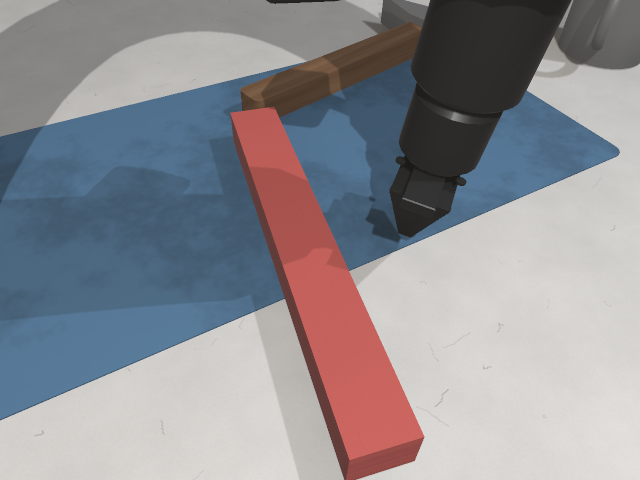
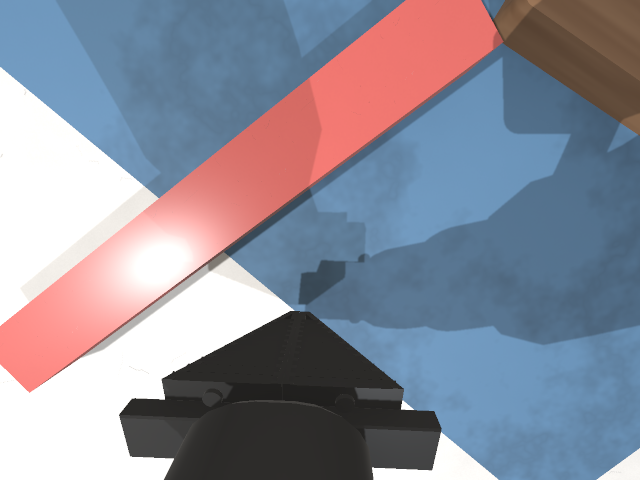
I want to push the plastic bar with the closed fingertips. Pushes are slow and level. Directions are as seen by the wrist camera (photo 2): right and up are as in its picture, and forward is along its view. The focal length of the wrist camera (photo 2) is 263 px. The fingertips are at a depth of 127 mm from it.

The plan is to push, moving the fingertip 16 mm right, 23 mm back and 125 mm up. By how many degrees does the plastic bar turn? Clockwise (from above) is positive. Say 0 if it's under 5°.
-21

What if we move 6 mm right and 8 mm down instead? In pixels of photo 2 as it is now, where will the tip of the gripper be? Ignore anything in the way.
(311, 335)

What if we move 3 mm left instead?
(293, 318)
